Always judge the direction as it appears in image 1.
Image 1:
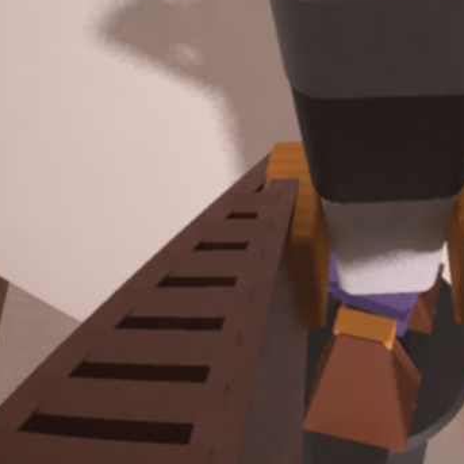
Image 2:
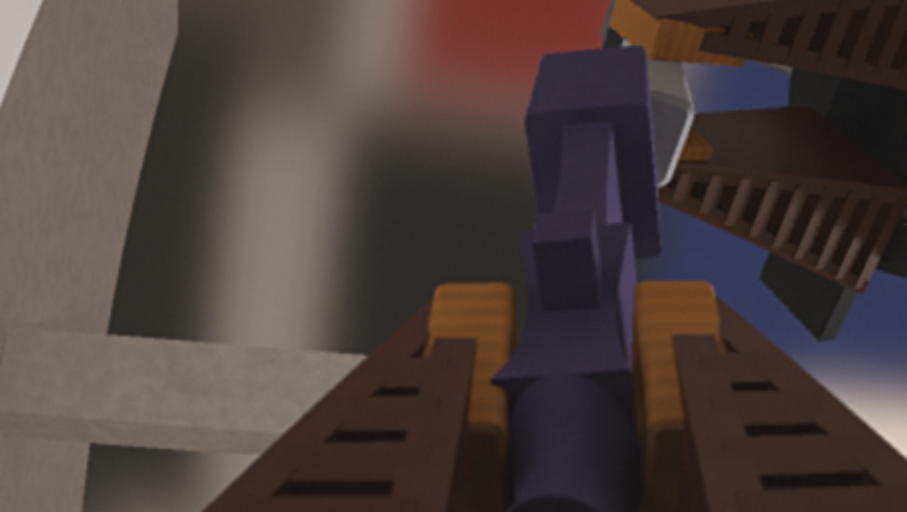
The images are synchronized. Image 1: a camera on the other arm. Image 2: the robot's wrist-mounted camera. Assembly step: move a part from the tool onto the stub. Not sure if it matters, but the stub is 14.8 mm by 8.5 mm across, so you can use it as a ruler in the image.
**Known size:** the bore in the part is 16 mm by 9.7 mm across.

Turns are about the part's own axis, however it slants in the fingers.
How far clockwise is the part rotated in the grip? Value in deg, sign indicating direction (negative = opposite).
7
